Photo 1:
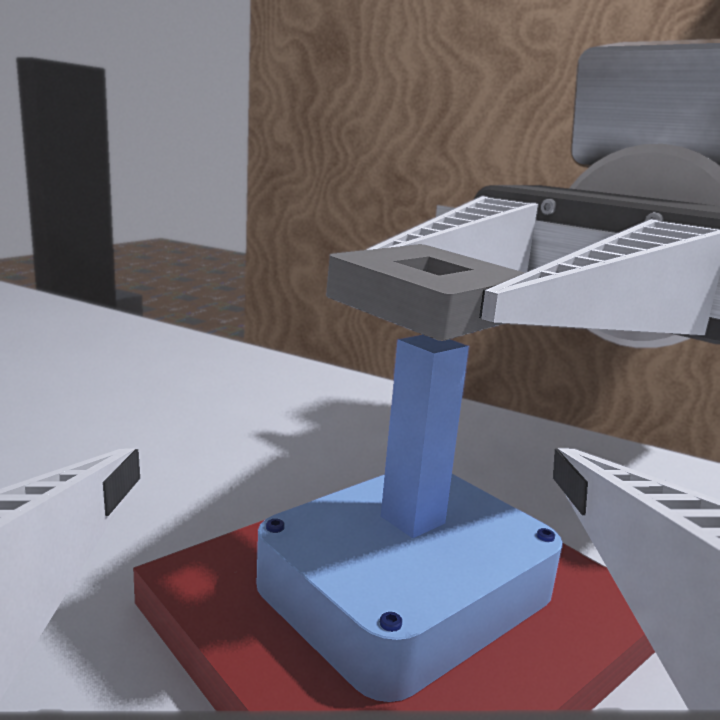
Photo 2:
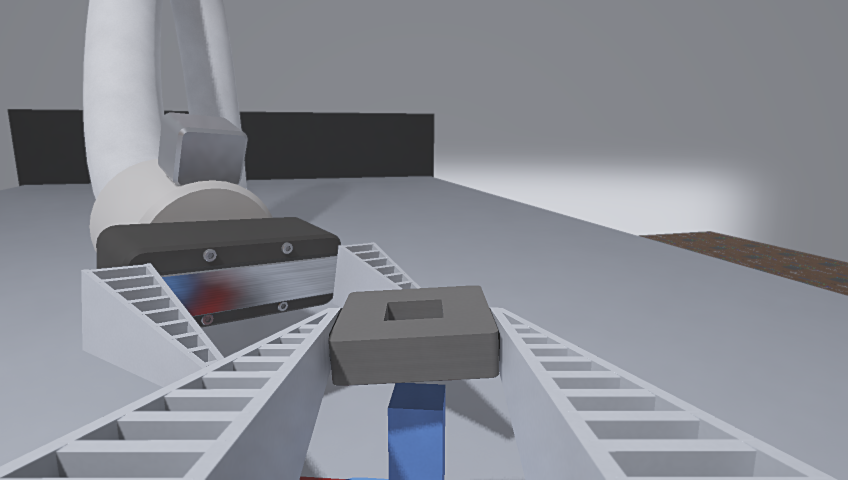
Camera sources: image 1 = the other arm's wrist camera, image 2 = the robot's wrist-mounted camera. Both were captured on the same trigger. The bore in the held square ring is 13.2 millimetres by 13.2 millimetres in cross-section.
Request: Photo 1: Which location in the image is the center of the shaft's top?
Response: (433,342)

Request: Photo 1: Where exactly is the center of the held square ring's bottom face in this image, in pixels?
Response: (427,306)

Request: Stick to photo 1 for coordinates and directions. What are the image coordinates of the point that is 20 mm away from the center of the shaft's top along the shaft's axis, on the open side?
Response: (442,260)

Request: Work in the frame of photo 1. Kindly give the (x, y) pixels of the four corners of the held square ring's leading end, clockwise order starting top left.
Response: (322,296), (417,280), (530,317), (440,342)

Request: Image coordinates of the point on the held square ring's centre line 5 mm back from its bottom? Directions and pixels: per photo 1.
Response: (430,285)

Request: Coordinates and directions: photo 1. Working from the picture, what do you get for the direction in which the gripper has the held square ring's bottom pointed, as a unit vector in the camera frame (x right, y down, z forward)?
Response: [-0.11, 0.92, 0.37]

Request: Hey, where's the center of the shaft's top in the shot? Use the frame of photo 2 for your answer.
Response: (417,395)

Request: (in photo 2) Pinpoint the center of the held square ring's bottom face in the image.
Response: (416,349)

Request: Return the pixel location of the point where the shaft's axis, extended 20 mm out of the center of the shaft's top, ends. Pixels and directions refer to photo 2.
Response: (417,313)

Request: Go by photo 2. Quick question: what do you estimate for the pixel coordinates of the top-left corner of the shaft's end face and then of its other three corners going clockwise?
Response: (395,382), (445,384), (442,410), (387,408)

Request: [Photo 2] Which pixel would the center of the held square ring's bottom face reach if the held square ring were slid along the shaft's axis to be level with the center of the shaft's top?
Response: (416,386)

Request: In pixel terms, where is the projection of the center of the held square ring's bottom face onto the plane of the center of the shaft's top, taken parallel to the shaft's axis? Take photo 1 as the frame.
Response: (422,346)

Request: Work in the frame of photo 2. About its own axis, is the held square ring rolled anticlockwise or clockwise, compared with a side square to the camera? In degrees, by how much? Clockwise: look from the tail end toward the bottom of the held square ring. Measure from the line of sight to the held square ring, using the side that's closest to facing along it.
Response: Clockwise, 1.9 degrees

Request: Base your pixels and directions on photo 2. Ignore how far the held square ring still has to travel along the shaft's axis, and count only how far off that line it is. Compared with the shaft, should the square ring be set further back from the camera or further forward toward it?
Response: Further forward

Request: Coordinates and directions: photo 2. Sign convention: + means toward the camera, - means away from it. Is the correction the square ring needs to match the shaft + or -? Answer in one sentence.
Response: The correction is +.

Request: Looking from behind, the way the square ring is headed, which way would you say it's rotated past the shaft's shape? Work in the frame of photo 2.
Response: Counterclockwise.

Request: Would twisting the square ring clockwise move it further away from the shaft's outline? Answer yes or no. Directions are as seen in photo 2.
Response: No

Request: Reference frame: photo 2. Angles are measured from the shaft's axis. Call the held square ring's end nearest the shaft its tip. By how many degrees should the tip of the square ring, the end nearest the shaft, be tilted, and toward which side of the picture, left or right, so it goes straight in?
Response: 3.2° to the left

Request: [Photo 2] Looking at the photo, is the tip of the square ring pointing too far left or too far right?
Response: It's pointing too far right.
